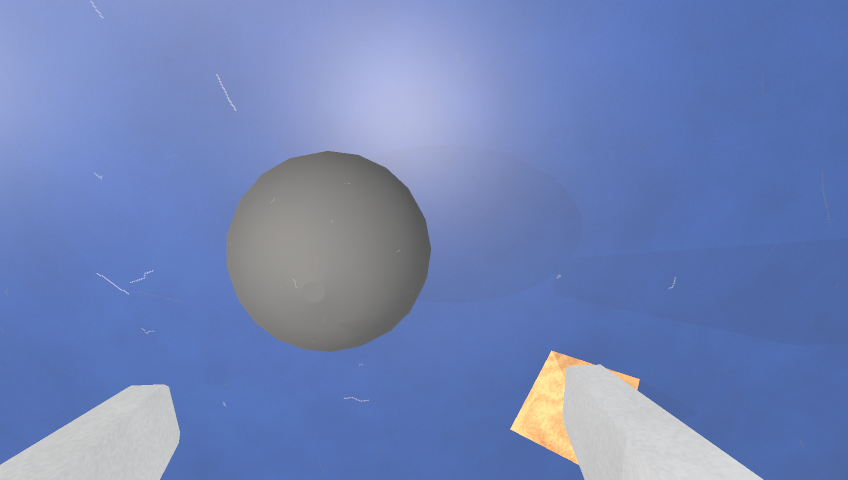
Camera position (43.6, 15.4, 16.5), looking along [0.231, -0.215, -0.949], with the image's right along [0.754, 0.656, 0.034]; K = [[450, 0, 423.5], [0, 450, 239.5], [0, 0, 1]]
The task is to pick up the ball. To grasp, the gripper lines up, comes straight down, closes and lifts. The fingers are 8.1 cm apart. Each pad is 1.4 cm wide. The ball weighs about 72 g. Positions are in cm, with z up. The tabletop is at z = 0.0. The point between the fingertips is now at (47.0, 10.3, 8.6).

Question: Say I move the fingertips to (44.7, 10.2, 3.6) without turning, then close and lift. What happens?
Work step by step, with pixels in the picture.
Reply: Open fingertips: (189, 260) and (458, 249)
Their height above the table: 3.6 cm
Way in: clear.
The fingers overlap it by 2.5 cm from their tips.
Width at the pads: 5.9 cm
Once gripped, the pads press on it about 10° from head-on.
Weight: about 72 g
Center of mass: (332, 250), 0.1 cm horizontally from the middle of where it's gripped
The pads can hold that.
Answer: It's held firmly, and lifts cleanly.

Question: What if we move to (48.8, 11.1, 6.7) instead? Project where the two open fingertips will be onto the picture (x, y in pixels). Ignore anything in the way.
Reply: (294, 375) and (613, 361)

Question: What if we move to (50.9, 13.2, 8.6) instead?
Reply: (413, 421) and (786, 403)

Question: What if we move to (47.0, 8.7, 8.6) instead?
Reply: (135, 456) and (513, 438)

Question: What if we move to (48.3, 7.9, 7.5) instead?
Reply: (194, 469) and (519, 453)

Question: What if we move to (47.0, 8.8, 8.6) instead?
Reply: (137, 454) and (515, 435)

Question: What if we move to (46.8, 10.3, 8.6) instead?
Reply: (169, 407) and (560, 389)

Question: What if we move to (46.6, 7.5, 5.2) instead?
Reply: (172, 385) and (451, 372)
